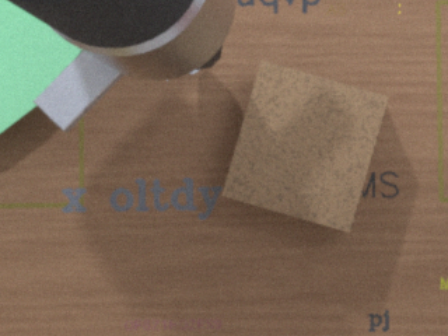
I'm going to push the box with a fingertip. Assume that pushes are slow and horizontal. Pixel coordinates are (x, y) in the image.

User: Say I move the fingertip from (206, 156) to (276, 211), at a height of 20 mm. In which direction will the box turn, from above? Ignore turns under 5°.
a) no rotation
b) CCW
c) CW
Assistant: b
